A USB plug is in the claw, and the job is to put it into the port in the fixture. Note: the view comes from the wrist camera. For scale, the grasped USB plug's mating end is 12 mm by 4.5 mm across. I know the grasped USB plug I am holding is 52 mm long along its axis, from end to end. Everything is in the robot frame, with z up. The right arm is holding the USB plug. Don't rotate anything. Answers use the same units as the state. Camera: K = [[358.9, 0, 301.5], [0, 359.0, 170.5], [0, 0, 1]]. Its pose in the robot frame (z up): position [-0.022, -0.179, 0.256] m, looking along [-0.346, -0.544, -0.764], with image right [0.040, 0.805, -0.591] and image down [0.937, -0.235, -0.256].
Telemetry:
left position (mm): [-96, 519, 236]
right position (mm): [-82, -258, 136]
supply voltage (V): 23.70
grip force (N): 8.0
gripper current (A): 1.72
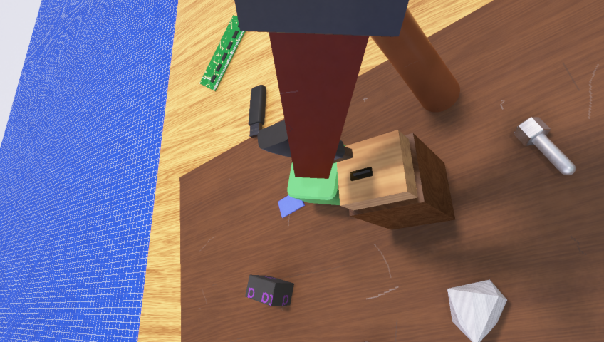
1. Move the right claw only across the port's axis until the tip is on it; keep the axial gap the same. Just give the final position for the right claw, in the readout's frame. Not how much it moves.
[-77, -257, 136]
